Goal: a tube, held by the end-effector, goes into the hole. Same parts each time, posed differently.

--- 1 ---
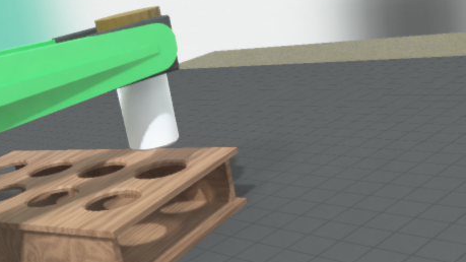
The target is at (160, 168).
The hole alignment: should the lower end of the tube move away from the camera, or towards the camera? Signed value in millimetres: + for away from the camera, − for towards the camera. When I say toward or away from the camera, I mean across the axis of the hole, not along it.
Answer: 0

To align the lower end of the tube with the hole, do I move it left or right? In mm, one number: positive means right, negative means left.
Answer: 0

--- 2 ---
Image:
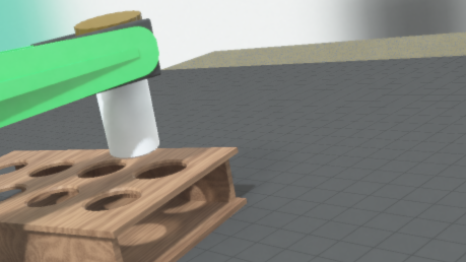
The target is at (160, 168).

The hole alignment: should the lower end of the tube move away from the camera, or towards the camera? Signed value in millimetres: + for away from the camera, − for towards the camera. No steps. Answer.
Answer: 3

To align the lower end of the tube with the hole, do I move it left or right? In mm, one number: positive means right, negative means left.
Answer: 8

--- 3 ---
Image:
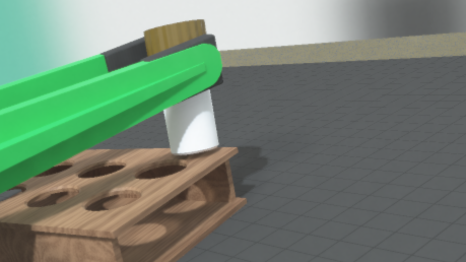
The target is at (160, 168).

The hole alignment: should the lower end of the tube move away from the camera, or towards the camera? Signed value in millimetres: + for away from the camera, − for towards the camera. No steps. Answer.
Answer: -10

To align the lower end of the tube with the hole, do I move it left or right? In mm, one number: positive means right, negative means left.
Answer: -15

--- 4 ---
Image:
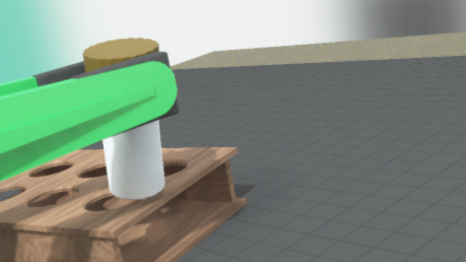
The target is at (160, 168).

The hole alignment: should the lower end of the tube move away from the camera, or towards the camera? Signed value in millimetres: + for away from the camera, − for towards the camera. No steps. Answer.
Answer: 27

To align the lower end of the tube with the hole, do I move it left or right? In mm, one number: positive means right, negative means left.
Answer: 9

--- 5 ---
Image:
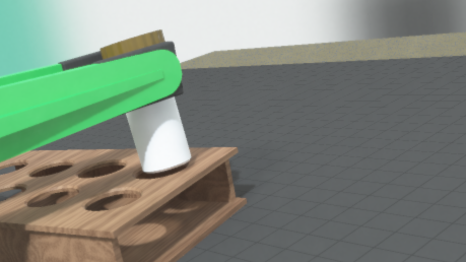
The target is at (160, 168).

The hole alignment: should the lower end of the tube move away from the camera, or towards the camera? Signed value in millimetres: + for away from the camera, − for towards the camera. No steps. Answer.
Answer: 3

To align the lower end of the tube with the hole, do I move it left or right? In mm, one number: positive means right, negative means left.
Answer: -3

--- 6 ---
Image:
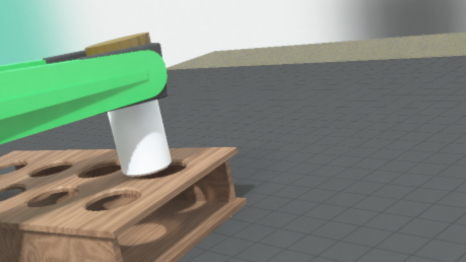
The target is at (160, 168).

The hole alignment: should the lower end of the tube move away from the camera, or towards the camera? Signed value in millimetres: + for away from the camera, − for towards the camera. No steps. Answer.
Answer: 3

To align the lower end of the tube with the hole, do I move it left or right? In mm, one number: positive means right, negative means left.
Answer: 5

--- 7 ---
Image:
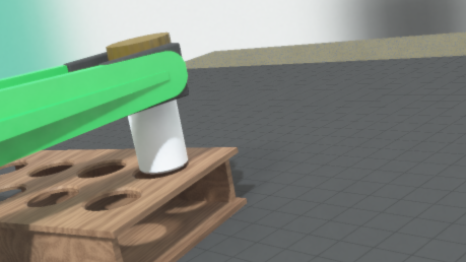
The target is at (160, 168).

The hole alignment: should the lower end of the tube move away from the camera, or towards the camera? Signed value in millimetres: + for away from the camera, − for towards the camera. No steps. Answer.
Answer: -2

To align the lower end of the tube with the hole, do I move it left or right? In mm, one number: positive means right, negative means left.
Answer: -2

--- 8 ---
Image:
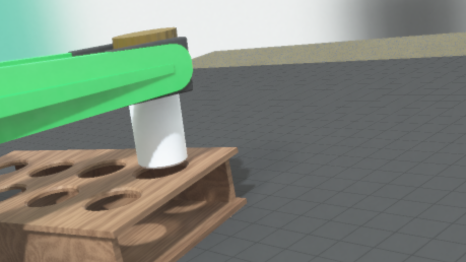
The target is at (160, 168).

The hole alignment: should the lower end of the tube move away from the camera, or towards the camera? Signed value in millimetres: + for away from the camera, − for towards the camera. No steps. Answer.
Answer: -1

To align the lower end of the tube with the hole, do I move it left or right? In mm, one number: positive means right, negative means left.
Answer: -2
